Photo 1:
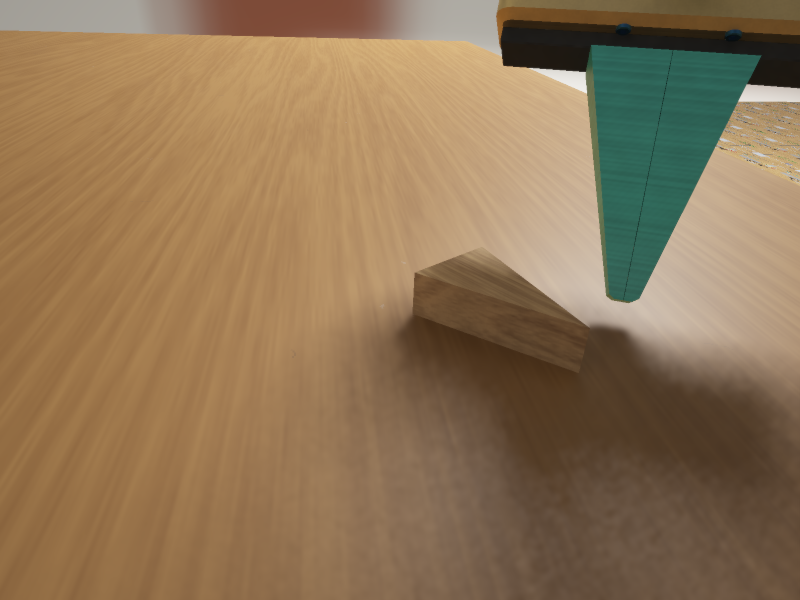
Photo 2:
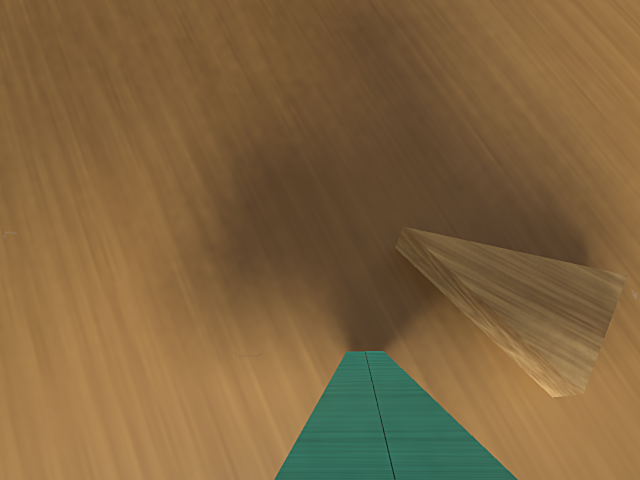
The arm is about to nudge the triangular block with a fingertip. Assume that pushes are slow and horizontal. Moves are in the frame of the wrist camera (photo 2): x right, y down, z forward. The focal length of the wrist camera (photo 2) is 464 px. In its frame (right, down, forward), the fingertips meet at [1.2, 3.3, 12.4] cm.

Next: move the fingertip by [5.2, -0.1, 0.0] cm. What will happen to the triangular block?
It slides, and turns counterclockwise by about 25° (seen from above).

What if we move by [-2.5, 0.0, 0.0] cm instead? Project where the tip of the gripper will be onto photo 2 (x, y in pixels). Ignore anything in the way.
[272, 363]

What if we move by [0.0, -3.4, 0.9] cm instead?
[361, 237]

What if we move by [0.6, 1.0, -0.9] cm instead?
[392, 412]
